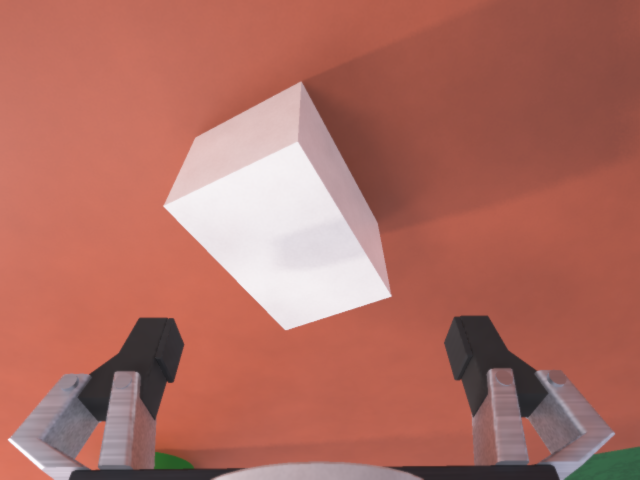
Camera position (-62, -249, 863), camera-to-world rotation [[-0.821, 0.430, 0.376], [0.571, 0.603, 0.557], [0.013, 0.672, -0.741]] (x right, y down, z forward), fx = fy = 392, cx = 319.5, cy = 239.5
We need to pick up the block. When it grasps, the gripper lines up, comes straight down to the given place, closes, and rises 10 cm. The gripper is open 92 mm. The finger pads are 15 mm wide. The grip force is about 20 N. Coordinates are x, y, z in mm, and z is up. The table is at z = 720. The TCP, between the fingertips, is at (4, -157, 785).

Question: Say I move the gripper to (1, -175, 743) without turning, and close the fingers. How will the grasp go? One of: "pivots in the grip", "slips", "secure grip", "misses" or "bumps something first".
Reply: secure grip
